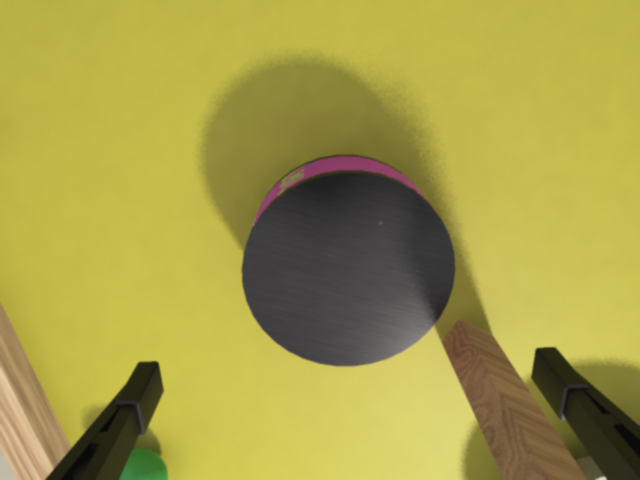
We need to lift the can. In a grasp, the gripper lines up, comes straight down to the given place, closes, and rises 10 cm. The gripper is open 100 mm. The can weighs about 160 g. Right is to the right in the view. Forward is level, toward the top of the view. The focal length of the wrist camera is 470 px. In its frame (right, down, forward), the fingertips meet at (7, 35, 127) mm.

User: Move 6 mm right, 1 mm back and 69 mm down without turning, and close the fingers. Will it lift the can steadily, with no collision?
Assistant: Yes.

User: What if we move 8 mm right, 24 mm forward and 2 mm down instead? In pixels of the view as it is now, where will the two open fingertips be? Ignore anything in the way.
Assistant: (184, 291) and (575, 277)

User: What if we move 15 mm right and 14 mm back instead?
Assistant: (220, 418) and (575, 405)

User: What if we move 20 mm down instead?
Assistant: (181, 335) and (504, 323)

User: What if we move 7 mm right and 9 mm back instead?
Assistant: (190, 404) and (551, 391)

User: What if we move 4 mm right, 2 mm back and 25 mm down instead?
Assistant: (198, 332) and (509, 321)

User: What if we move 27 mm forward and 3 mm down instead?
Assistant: (152, 282) and (544, 268)

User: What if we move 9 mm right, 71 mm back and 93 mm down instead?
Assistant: (250, 376) and (447, 369)
